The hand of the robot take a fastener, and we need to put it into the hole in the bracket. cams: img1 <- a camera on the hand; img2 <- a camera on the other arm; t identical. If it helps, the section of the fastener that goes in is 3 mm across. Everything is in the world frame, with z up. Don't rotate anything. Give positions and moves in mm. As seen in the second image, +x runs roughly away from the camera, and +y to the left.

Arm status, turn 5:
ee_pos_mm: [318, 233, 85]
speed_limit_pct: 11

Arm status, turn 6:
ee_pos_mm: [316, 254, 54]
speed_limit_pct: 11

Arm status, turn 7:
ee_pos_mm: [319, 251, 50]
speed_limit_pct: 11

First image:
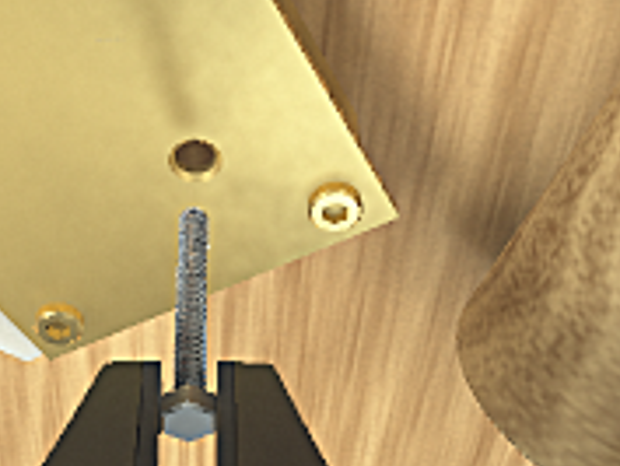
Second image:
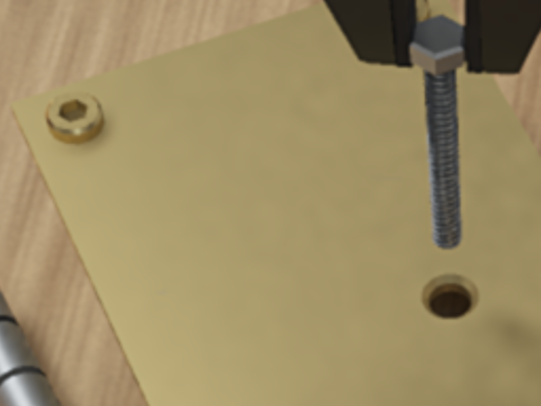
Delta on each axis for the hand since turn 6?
[3, -3, -4]
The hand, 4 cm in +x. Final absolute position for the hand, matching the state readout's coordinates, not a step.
[359, 251, 50]
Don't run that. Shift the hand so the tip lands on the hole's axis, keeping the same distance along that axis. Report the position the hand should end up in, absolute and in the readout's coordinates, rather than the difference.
[319, 251, 50]
